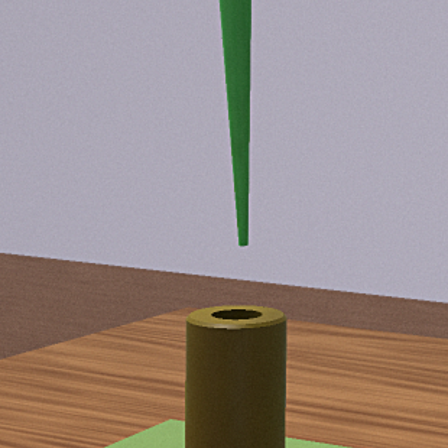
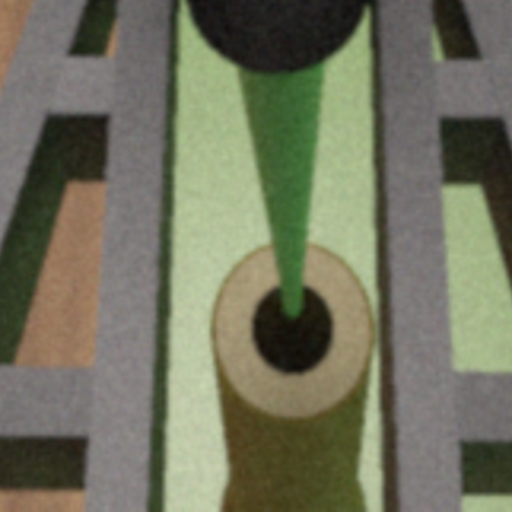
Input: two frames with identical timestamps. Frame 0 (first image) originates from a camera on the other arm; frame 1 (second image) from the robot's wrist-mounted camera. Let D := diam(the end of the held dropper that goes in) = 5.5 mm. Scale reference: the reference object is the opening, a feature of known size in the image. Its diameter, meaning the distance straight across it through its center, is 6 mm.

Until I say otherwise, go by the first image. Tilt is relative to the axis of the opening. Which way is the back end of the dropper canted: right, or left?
It's canted left.
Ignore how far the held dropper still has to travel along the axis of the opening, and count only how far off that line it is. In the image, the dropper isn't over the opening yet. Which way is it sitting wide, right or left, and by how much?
Right, 1 mm
